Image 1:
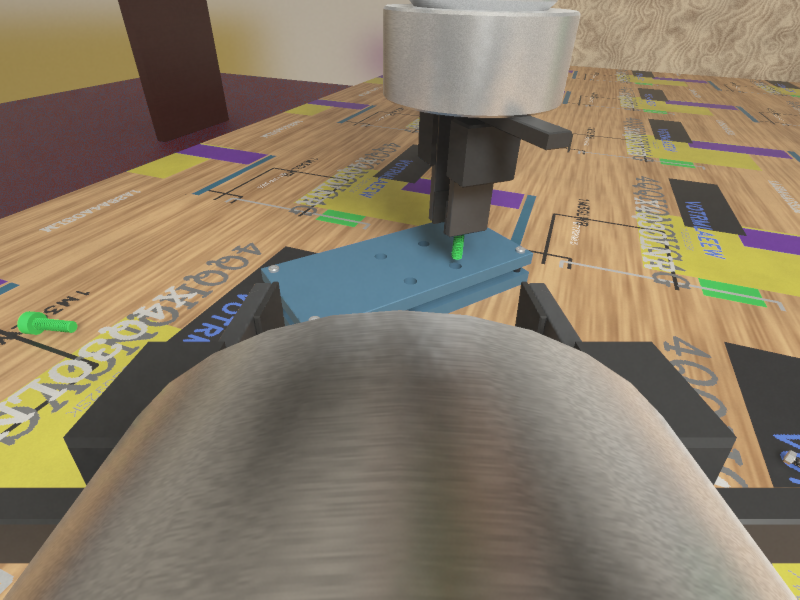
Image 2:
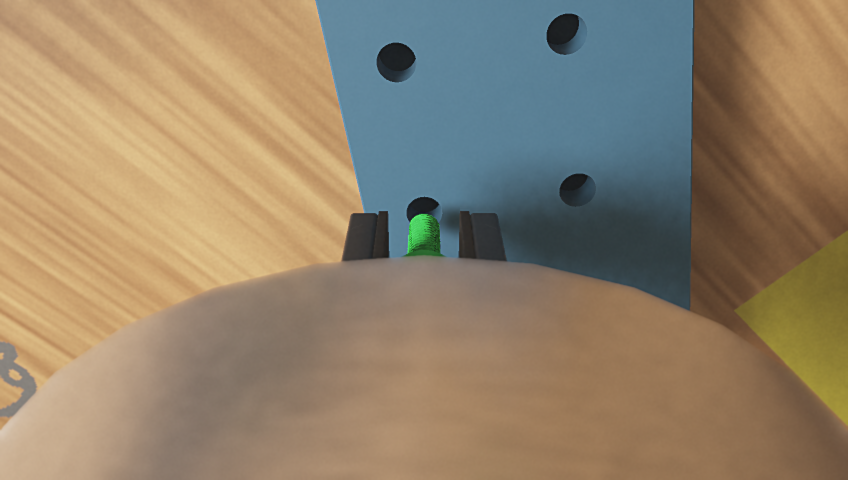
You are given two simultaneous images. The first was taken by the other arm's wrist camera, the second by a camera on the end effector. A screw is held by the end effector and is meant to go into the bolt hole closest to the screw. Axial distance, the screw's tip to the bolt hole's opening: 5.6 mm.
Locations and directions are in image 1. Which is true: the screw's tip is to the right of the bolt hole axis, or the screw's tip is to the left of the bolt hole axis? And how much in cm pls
0.0 cm
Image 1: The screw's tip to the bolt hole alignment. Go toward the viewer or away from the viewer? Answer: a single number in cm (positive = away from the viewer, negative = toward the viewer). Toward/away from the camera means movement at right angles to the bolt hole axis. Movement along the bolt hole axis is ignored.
0.0
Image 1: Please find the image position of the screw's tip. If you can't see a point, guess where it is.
[456, 257]
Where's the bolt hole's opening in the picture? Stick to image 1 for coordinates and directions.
[455, 265]
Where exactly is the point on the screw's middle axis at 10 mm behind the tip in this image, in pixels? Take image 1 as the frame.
[458, 240]
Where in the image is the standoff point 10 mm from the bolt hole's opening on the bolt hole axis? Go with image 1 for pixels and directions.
[457, 250]
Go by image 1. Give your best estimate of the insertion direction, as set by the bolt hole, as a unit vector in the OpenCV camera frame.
[-0.02, 0.82, 0.58]
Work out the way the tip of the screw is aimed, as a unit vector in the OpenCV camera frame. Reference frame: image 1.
[-0.03, 0.82, 0.58]
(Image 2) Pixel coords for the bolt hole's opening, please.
[424, 213]
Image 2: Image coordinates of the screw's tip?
[424, 227]
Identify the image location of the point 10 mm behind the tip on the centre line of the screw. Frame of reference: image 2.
[424, 252]
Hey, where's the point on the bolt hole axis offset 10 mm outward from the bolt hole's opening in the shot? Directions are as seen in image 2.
[424, 236]
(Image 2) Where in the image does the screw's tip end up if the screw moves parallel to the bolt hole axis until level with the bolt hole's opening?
[424, 213]
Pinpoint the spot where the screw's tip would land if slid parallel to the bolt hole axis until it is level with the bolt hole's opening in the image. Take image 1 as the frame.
[455, 265]
